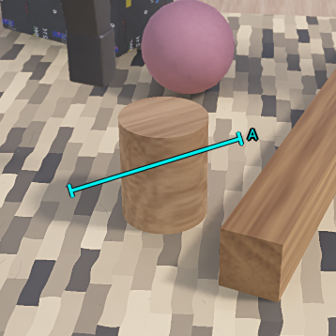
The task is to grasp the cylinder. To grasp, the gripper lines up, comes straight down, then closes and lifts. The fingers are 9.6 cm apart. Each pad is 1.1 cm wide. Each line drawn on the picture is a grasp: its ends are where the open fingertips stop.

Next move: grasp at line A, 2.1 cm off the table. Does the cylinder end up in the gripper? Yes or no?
Yes
